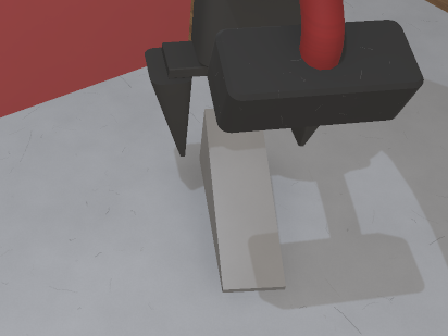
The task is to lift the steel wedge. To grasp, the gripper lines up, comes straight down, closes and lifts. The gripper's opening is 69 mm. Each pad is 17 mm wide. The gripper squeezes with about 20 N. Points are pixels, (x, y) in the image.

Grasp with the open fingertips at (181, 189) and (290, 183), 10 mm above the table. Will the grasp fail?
No
